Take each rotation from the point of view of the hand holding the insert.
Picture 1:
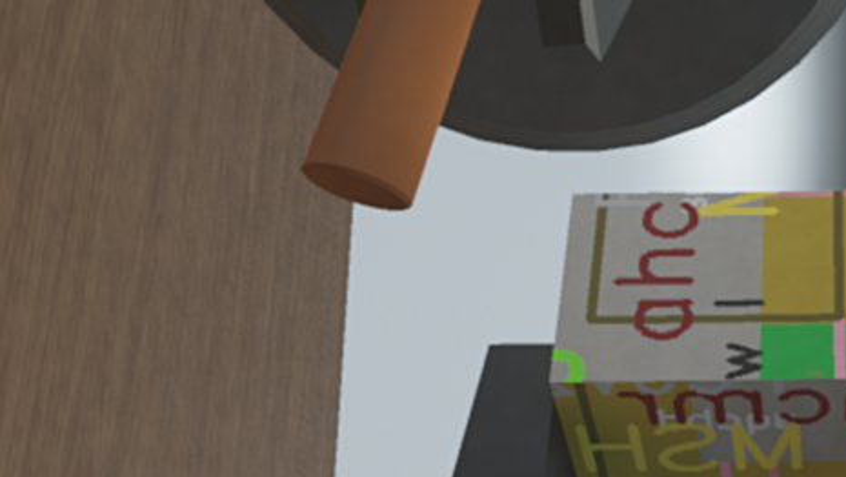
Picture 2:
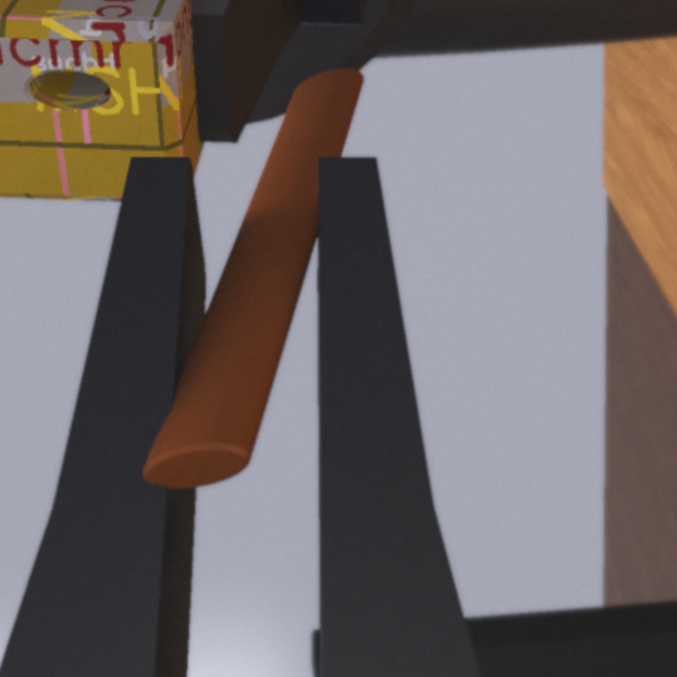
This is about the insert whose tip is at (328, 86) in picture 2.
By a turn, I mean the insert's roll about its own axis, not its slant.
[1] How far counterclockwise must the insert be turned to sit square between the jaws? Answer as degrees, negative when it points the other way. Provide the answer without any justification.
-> -24

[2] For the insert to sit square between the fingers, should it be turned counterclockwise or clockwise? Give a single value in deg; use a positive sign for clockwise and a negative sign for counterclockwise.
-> +24
